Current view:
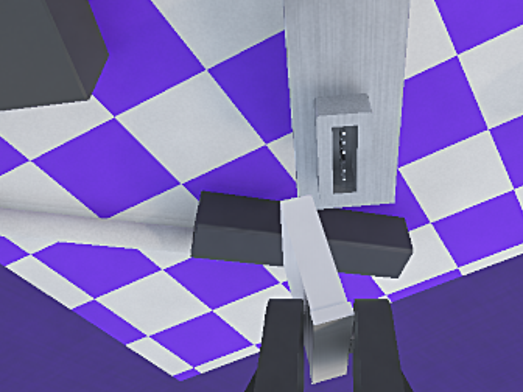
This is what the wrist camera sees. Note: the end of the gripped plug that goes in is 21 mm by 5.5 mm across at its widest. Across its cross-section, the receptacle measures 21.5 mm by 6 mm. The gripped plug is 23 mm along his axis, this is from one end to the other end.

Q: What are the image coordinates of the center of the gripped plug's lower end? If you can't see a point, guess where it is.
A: (296, 231)
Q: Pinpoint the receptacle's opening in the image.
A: (344, 161)
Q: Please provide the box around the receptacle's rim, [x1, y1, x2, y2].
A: [331, 125, 358, 194]
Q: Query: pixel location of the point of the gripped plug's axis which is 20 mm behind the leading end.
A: (326, 334)
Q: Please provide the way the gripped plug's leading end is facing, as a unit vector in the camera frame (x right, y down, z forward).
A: [-0.28, -0.68, 0.68]
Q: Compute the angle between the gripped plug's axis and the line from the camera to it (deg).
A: 57°
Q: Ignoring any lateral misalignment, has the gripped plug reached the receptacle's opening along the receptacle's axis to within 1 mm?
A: no
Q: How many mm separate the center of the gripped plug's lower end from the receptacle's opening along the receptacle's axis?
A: 29.0 mm
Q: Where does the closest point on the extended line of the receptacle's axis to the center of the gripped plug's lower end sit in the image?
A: (362, 259)
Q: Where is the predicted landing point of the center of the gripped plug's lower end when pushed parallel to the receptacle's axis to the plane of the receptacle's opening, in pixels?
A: (290, 132)
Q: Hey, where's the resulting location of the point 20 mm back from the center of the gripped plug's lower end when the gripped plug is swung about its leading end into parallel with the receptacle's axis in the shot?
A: (302, 330)
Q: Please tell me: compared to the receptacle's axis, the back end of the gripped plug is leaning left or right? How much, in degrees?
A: right, 10°
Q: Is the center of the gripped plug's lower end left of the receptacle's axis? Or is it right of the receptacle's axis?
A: left
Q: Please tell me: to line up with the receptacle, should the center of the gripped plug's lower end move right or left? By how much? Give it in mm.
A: right, 11.9 mm
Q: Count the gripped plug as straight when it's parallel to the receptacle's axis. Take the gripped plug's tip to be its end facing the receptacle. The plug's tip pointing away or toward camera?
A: toward
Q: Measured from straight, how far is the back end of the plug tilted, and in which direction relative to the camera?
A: 8°, away from the camera
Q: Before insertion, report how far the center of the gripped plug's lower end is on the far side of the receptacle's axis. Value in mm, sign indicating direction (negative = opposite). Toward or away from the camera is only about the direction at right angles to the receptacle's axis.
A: -10.7
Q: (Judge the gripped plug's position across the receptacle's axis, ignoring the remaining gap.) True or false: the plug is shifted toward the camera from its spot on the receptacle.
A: True
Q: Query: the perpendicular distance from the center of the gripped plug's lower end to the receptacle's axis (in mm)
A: 16.0 mm
